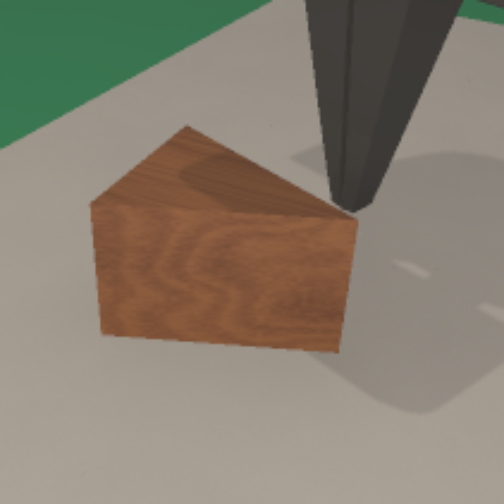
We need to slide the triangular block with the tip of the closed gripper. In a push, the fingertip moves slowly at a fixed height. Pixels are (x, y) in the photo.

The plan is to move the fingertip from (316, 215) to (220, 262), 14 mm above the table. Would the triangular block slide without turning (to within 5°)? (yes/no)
yes
